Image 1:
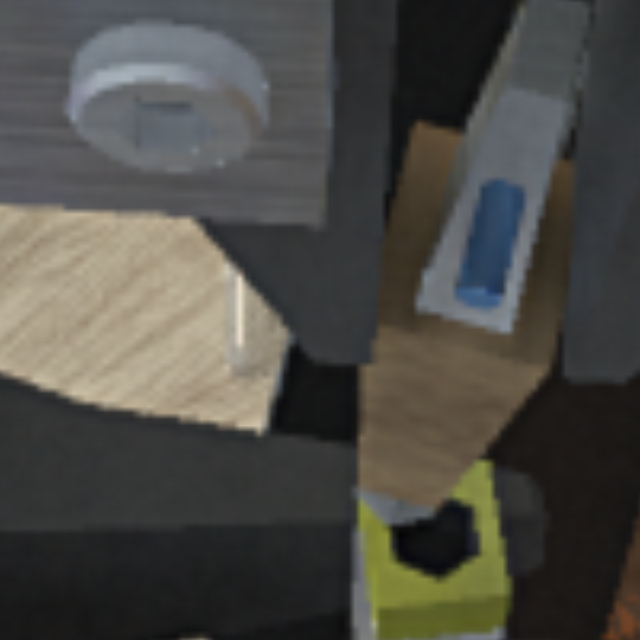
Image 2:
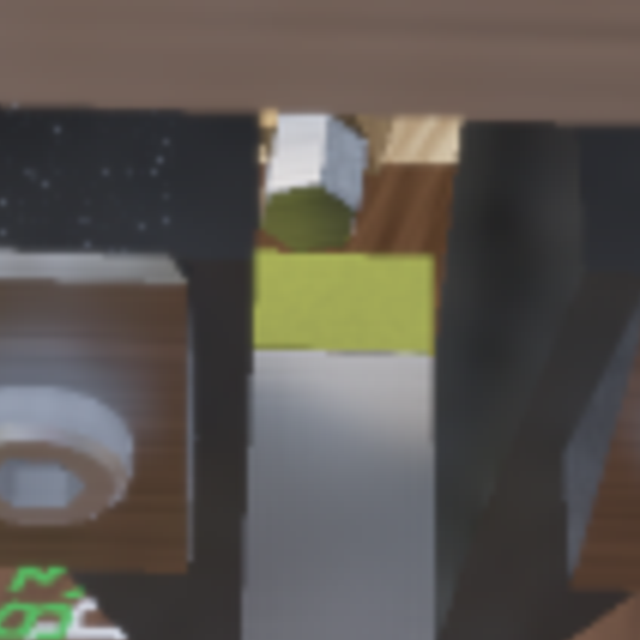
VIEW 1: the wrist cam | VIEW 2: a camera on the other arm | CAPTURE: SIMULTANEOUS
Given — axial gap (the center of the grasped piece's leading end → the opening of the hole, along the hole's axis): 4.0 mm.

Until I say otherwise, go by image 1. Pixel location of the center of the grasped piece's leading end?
(398, 485)
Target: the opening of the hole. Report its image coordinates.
(434, 533)
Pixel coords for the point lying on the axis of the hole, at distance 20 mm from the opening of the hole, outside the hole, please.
(452, 390)
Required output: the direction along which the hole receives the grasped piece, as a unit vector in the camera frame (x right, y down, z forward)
[0.00, 0.49, 0.87]
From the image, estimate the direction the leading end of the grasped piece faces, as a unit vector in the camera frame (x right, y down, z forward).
[-0.08, 0.42, 0.90]
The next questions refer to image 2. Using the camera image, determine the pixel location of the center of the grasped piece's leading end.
(308, 219)
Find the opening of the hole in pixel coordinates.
(338, 304)
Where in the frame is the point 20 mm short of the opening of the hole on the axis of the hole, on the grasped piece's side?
(341, 30)
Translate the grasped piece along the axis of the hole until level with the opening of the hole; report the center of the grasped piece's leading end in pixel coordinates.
(306, 277)
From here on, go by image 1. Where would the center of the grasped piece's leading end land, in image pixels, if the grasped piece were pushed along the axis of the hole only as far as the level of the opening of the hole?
(396, 511)
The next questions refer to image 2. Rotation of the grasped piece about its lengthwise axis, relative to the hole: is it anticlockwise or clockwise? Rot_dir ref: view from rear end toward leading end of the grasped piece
clockwise
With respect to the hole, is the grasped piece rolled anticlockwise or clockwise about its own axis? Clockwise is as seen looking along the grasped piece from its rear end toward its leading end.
clockwise
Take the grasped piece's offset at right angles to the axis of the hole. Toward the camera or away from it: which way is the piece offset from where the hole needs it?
Toward
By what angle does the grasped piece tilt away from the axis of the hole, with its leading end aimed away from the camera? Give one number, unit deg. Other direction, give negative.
-4
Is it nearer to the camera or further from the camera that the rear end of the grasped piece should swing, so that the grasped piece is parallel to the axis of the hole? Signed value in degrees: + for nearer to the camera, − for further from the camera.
4
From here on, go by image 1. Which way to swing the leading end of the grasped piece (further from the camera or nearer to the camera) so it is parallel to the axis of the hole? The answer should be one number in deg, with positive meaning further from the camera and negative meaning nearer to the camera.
-4
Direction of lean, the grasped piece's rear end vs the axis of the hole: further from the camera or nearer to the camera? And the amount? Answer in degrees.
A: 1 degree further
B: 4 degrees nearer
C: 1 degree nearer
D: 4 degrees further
B
